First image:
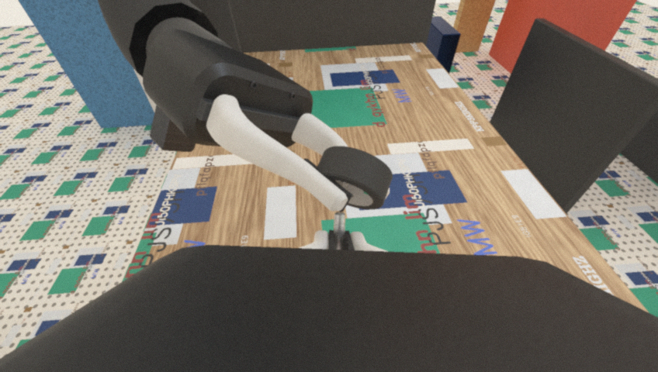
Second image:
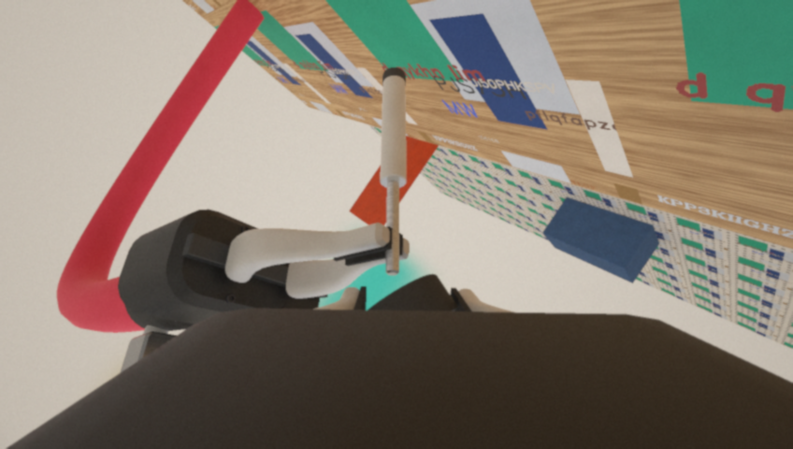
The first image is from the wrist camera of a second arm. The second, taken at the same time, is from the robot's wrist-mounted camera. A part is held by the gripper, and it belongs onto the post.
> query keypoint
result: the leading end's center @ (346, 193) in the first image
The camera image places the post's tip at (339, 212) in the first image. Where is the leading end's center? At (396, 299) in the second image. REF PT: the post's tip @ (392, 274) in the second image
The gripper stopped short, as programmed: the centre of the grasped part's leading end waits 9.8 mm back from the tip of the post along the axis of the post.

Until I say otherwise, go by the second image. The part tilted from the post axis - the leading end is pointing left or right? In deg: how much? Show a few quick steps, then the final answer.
Leading end at (396, 299)
10 mm back along its center line: (409, 320)
If it were straight, that would be at (396, 324)
The difference has a component of 13.2 px right
At about 2.53 px/mm, that's 13.2 / 2.53 = 5.2 mm
Its tail end leans asin(5.2 / 10) = 31° that way, so its leading end points left
=> 31° left

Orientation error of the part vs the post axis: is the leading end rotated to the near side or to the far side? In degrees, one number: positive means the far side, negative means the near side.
-3

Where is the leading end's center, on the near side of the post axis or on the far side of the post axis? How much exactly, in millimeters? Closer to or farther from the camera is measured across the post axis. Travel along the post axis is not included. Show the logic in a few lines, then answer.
The second image: leading end at (396, 299), post at (392, 274)
The first image: leading end at (346, 193), post at (339, 212)
Let g be the gap along the axis, d the offset away from the second image's camera, and s the offset to the right in the second image
s ≈ 1.6 mm
In the second image it looks 10.1 mm out along the axis: 0.95 g + 0.31 d = 10.1
In the first image it looks 2.9 mm across the axis (right is positive): 0.85 d + 0.52 s = 2.9
Solving: g = 9.8 mm, d = 2.4 mm
=> 2.4 mm to the far side

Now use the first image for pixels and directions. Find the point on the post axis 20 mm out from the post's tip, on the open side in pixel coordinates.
(341, 173)

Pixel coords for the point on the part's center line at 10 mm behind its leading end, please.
(353, 176)

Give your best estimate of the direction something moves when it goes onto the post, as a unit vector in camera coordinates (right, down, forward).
[-0.03, 1.00, 0.08]

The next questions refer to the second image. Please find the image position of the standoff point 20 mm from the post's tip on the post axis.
(392, 323)

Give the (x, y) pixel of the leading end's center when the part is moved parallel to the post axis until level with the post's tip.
(396, 275)

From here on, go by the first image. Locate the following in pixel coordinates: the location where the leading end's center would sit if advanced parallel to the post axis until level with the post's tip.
(345, 212)

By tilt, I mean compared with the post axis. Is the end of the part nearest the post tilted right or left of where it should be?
left
